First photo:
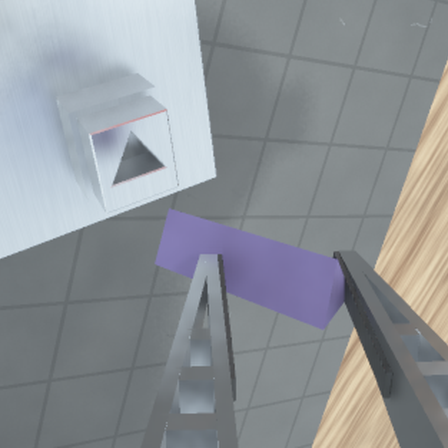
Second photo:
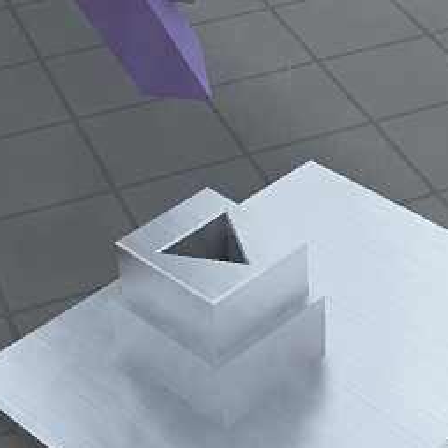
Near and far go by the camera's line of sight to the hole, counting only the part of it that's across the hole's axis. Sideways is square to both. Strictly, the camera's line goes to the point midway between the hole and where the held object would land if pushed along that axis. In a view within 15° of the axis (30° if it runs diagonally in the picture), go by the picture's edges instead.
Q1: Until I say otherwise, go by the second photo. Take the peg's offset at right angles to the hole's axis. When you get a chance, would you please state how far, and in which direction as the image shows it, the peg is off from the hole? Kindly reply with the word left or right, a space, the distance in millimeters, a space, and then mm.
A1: left 1.3 mm
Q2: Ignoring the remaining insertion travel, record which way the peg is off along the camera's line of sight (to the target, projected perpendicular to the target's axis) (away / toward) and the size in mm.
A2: Away, 6.3 mm
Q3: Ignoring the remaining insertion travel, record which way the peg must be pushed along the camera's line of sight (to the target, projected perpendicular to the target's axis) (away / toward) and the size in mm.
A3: Toward, 6.3 mm
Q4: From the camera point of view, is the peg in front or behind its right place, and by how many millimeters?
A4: Behind, 6.3 mm
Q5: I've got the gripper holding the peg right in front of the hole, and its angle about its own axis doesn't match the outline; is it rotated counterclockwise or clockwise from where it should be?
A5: It's rotated 8° clockwise from where it should be.
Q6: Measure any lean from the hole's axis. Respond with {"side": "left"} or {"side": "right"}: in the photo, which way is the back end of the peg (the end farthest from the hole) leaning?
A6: {"side": "left"}
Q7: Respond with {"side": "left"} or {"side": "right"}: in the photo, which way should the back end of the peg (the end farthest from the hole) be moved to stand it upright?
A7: {"side": "right"}
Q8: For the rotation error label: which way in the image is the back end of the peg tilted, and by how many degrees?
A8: Left, 19°
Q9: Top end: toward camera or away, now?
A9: toward
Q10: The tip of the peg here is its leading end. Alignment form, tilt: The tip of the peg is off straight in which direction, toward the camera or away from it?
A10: The tip is off straight by 20° away from the camera.
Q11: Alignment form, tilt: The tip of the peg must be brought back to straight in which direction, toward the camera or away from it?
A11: The tip must be brought back 20° toward the camera.
